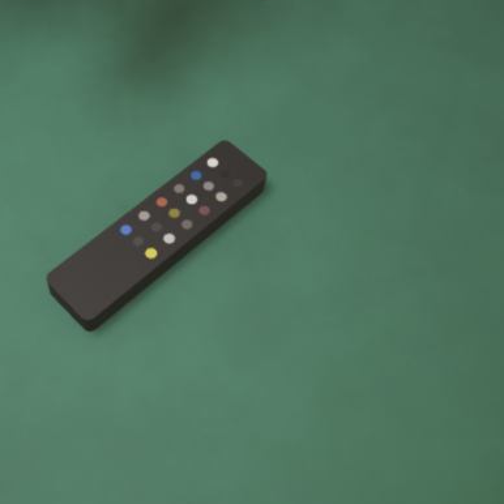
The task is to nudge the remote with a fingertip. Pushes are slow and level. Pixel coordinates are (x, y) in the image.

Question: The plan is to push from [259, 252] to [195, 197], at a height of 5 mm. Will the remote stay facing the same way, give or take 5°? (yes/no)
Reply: no
